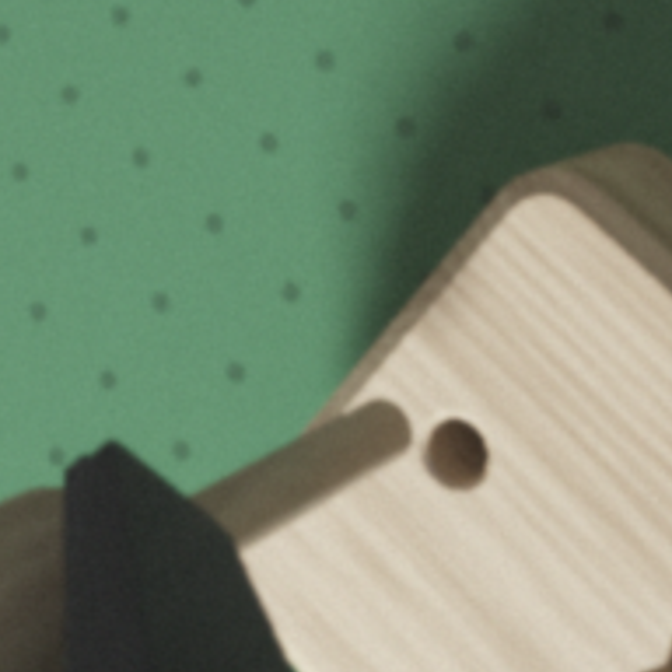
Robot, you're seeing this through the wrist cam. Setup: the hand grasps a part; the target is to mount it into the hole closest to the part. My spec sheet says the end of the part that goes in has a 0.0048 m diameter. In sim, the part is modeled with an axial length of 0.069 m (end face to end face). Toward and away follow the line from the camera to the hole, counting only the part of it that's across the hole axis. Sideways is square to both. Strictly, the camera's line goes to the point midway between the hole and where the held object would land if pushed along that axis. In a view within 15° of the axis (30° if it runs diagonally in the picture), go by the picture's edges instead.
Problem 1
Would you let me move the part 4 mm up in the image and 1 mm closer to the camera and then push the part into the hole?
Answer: No. That move goes the wrong way. Swing the part's rear end 5° closer to the camera, pivoting on its tip. Move the part 4 mm down in the image and 1 mm closer to the camera. Then guide it straight in.
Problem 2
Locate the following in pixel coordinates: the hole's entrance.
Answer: (455, 451)
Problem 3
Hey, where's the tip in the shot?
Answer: (384, 429)
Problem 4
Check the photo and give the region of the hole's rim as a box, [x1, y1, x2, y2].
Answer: [424, 417, 487, 484]
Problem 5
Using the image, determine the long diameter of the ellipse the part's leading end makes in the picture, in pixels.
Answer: 67 px
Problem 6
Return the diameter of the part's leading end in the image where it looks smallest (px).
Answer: 55 px
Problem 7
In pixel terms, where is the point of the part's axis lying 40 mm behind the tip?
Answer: (101, 589)
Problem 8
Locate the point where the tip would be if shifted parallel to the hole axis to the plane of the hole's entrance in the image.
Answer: (414, 413)
